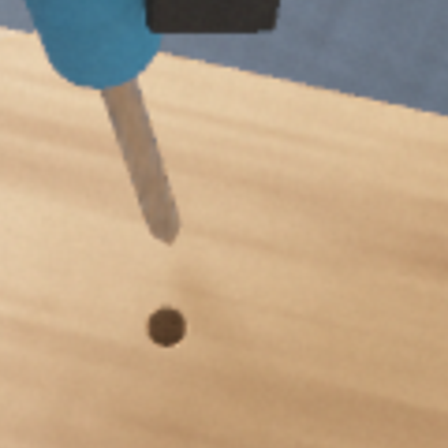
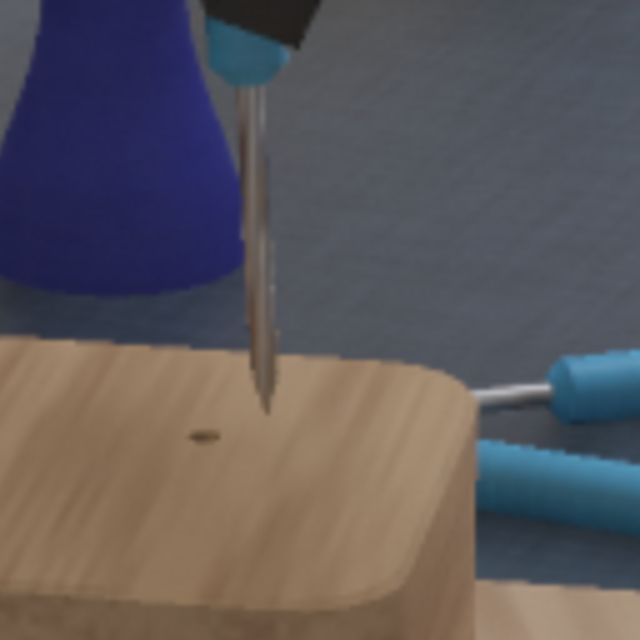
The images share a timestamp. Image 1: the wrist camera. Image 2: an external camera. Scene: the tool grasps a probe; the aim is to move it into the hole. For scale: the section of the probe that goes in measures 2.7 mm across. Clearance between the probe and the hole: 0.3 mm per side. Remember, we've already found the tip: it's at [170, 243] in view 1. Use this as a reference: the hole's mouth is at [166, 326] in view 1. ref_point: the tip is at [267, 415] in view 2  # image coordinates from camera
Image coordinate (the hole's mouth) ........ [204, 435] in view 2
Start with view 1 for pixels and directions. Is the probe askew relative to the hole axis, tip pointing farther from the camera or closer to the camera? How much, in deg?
farther, 3°
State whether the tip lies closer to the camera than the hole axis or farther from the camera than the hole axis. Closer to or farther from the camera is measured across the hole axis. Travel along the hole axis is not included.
farther
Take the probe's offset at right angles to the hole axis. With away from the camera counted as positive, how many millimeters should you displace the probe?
-6 mm
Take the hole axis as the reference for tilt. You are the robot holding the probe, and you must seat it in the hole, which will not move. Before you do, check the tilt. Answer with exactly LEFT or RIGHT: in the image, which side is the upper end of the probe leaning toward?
LEFT
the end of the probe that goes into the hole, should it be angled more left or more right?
left
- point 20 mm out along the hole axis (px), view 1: [172, 215]
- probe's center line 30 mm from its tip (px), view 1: [115, 73]
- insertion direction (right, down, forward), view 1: [0.01, 0.58, 0.81]
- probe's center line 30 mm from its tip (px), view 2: [250, 118]
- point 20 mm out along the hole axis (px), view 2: [205, 245]
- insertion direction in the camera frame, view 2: [-0.01, 0.97, 0.25]
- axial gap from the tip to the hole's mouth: 2 mm
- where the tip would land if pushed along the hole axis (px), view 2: [267, 435]
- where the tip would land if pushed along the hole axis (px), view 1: [170, 254]
